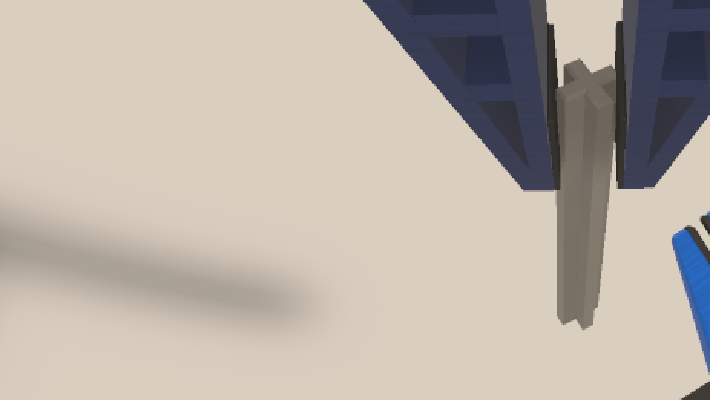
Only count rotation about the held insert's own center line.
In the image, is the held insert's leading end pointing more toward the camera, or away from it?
Away
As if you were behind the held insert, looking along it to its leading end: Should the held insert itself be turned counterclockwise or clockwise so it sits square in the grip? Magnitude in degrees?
30° clockwise
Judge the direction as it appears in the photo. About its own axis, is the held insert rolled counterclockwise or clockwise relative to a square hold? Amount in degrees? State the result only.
30° counterclockwise
